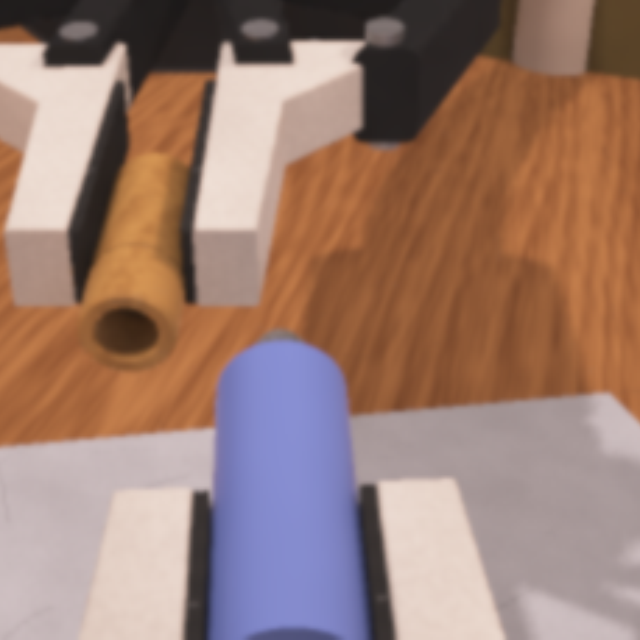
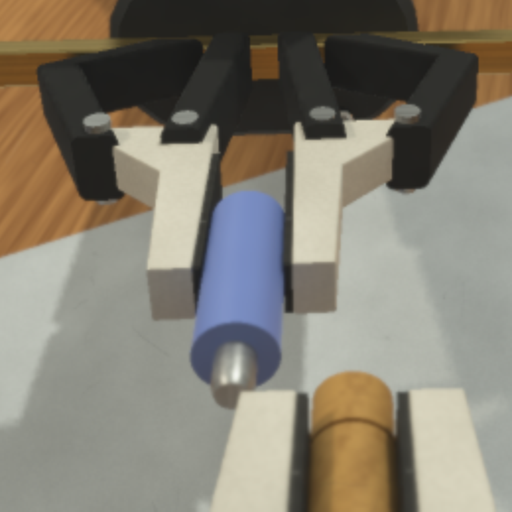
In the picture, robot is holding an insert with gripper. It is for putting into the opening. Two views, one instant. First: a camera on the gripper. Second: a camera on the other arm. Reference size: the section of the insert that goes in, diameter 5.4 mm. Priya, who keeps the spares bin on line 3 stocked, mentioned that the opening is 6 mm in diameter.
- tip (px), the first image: [279, 347]
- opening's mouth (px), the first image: [126, 334]
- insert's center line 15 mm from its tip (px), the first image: [284, 473]
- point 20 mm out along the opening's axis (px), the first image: [88, 512]
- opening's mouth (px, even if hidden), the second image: [352, 400]
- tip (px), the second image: [232, 396]
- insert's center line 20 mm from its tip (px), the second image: [243, 281]
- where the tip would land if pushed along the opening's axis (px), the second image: [230, 404]
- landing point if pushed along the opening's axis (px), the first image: [280, 338]
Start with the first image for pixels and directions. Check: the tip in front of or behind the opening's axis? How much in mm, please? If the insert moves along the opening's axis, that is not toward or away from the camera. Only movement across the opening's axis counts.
2 mm in front
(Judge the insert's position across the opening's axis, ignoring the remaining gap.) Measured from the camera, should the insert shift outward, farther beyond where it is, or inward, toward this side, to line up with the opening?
Outward
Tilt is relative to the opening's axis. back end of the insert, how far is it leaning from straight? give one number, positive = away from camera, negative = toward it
-2.6°
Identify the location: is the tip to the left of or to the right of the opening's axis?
right
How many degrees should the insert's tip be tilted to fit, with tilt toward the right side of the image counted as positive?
2.6°
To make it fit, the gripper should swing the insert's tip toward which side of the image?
Right
